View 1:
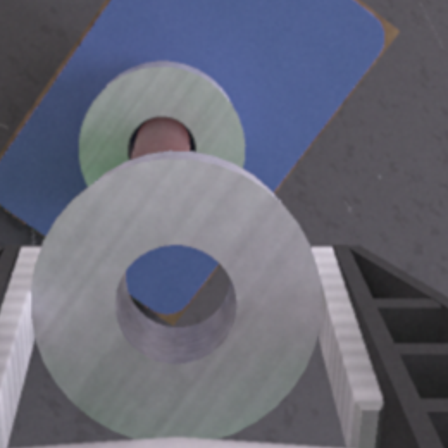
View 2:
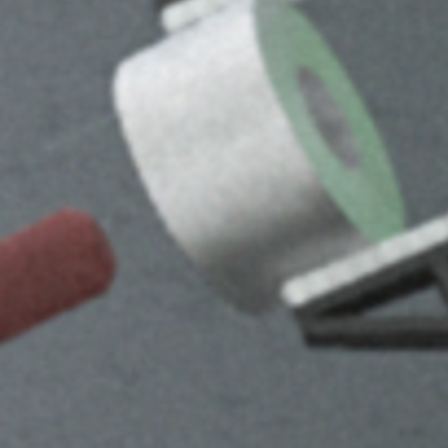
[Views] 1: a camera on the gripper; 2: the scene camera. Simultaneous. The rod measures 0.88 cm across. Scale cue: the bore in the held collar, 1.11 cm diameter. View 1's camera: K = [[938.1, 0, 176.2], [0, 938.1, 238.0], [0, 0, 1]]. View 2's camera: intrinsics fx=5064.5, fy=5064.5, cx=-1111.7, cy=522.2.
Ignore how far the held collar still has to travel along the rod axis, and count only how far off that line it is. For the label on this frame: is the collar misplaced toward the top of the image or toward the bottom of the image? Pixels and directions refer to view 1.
Bottom

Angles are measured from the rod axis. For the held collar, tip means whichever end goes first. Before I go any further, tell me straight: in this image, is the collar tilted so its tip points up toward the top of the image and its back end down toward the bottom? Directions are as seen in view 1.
No

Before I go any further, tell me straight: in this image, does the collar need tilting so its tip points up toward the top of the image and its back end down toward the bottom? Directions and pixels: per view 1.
Yes

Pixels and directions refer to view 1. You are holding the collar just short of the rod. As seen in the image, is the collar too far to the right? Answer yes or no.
Yes

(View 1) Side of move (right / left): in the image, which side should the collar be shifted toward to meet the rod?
Left
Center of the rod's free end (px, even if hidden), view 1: [155, 212]
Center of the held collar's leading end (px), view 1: [178, 276]
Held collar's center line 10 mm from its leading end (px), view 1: [176, 295]
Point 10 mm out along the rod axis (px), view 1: [153, 233]
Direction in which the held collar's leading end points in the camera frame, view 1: [0.02, -0.14, 0.99]
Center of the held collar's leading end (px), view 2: [191, 189]
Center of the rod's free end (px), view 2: [103, 241]
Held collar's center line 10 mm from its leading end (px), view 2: [288, 139]
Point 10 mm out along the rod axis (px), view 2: [202, 192]
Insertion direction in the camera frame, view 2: [-0.80, 0.42, 0.42]
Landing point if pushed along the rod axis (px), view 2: [111, 229]
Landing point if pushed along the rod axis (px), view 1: [177, 256]

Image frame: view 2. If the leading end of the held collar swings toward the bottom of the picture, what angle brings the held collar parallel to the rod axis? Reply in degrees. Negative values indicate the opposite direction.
-1

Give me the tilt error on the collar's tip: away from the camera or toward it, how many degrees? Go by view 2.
Away from the camera, 6°

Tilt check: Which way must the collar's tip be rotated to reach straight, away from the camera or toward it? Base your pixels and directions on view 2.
The tip must be rotated 6° toward the camera.
